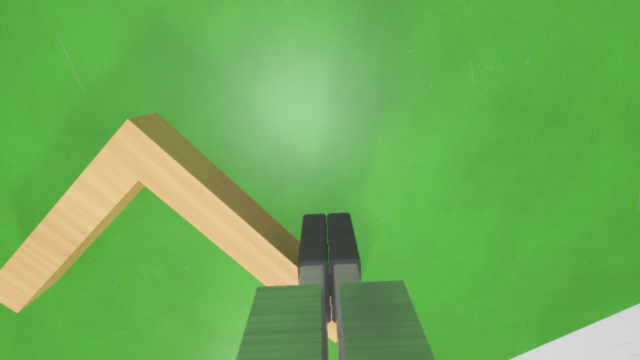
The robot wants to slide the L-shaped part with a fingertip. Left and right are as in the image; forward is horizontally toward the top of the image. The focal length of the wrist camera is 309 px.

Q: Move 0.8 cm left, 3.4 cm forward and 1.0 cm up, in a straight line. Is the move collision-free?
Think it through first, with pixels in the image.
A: Path of the gripper's tip: (327, 239) to (307, 173)
Height above the table: 1.5 cm to 2.5 cm
Nothing is in the way.
Answer: Yes

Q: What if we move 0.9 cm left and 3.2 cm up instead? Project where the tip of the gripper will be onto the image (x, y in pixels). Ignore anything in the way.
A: (304, 285)

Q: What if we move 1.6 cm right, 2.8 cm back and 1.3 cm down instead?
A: (357, 274)

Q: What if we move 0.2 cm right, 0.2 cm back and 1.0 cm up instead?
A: (333, 254)
